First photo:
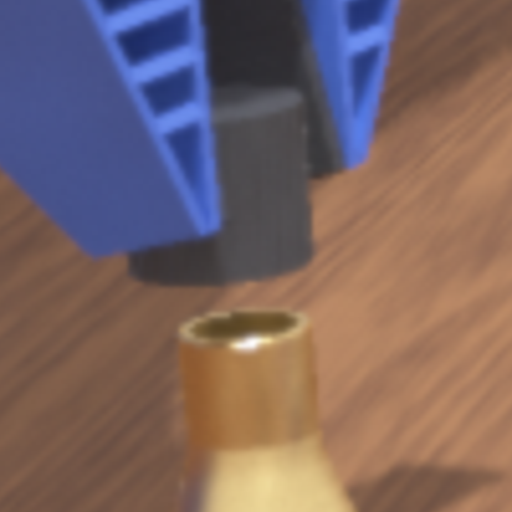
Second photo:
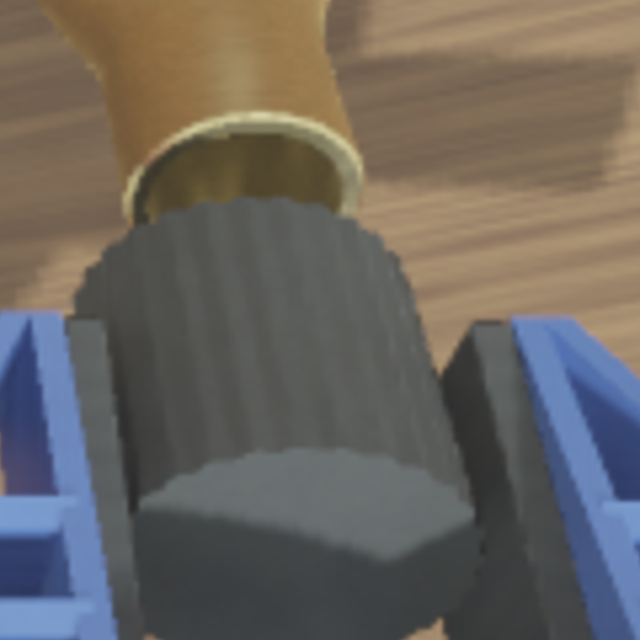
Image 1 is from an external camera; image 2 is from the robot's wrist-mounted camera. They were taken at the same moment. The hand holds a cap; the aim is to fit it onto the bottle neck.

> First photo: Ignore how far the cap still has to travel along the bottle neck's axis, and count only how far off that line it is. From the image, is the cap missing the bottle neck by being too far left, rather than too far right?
Yes

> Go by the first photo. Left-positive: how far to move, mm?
-1.8 mm

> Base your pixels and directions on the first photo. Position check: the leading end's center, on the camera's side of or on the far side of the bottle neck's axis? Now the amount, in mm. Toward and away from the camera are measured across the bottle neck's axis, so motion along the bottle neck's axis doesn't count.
Far side, 2.6 mm

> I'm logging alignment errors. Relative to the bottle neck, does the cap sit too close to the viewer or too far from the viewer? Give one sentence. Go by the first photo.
It sits too far from the viewer.

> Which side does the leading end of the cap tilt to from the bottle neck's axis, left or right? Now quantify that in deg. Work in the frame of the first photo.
Left, 1°

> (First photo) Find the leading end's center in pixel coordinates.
(221, 264)

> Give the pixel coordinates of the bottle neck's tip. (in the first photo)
(244, 325)

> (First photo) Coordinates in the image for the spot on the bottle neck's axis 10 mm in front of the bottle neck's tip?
(235, 229)

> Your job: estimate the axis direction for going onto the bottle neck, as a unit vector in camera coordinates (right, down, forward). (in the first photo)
[0.09, 0.90, 0.43]

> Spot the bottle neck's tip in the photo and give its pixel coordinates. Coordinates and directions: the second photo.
(245, 200)

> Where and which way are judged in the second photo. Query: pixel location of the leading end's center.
(238, 312)

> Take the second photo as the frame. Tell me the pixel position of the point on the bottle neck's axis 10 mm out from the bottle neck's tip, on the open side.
(279, 335)

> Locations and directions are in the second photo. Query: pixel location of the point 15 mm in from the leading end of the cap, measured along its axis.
(286, 539)

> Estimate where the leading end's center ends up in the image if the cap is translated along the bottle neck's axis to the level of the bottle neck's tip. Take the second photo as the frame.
(220, 234)

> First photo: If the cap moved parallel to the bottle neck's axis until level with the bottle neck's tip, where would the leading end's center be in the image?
(226, 321)
